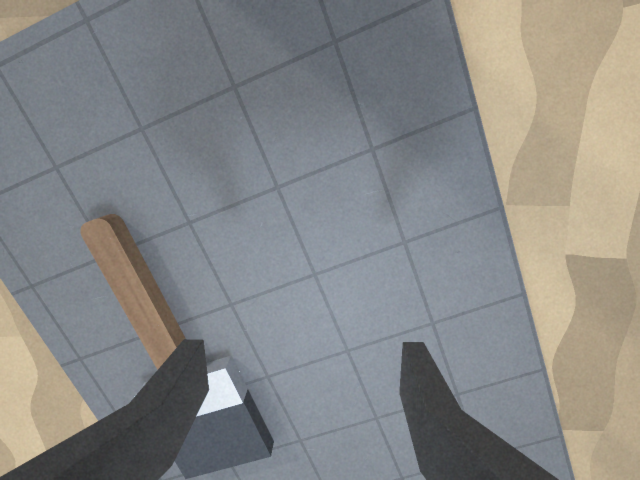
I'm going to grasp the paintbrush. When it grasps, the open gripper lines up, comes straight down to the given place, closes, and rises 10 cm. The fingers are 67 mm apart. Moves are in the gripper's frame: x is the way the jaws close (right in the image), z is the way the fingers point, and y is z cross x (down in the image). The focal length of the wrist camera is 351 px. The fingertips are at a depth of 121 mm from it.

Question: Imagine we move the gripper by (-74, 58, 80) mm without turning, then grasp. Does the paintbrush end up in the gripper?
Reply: Yes.
